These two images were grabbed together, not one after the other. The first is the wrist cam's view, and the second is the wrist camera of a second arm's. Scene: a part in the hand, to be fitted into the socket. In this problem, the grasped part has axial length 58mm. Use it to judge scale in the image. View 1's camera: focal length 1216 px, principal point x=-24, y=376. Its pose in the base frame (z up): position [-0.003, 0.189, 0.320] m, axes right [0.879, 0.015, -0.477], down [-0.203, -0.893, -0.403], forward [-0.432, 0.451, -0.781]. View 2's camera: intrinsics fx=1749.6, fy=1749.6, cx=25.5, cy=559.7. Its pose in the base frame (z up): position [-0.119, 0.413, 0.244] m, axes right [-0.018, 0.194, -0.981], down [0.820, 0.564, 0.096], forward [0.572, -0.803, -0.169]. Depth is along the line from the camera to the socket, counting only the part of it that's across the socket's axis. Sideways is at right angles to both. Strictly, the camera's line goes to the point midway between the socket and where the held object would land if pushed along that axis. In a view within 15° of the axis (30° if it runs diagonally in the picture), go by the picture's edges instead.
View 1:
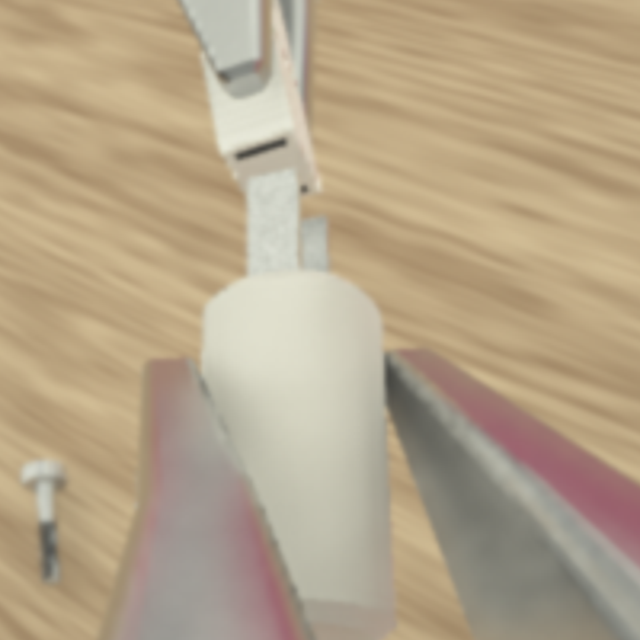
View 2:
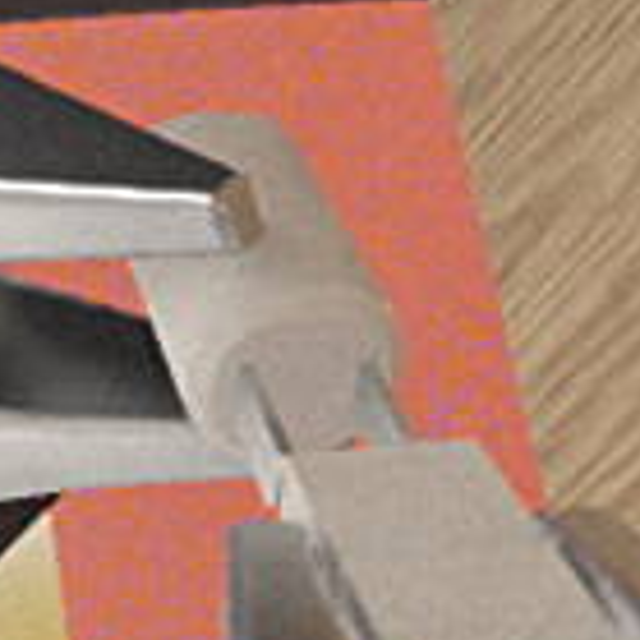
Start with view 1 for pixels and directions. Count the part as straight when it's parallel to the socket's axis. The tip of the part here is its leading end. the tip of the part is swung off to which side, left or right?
right
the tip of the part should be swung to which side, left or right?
left
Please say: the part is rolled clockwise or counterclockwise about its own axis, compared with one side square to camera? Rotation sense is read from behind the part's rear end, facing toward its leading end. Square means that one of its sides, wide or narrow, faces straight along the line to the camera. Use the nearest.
Counterclockwise
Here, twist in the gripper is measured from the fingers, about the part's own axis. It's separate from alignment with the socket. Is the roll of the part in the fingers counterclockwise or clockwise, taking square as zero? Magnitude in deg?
Counterclockwise, 29°
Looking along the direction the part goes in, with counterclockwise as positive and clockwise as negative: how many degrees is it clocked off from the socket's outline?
5°
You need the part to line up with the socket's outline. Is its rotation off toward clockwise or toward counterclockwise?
It's off toward counterclockwise.
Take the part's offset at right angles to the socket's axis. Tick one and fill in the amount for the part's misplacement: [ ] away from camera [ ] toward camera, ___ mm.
Toward camera, 1 mm
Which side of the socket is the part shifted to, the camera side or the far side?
The camera side, 1 mm.
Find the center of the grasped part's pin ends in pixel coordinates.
x=289, y=198
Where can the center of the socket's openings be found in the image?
x=272, y=173
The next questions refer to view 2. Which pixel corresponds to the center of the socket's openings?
x=374, y=491
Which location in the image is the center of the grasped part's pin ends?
x=346, y=480
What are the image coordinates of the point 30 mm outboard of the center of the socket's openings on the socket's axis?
x=291, y=353
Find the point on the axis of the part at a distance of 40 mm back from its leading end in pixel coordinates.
x=240, y=261
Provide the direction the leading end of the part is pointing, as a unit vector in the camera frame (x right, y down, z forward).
[0.16, 0.64, -0.75]
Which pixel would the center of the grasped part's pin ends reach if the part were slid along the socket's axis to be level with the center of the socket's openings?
x=362, y=507
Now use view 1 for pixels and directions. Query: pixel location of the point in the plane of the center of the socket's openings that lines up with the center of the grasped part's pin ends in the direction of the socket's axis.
x=282, y=165
